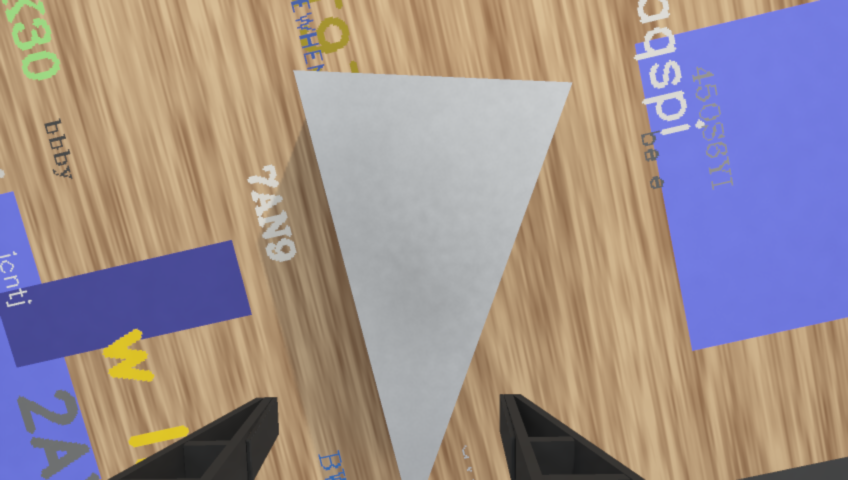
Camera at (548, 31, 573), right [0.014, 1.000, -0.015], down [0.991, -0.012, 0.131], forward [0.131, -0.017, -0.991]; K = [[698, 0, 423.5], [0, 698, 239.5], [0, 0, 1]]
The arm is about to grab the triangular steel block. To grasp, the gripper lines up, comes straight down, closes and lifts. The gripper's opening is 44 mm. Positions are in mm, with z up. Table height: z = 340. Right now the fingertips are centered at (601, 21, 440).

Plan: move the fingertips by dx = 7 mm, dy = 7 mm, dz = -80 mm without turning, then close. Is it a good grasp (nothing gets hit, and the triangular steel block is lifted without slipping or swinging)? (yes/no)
no

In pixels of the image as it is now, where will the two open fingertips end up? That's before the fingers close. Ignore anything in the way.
(359, 339) and (499, 337)

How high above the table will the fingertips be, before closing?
20 mm

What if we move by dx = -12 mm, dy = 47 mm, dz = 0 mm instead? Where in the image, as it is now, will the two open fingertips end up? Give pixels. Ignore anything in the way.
(513, 355) and (738, 352)

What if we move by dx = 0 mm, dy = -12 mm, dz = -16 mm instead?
(239, 389) and (437, 386)
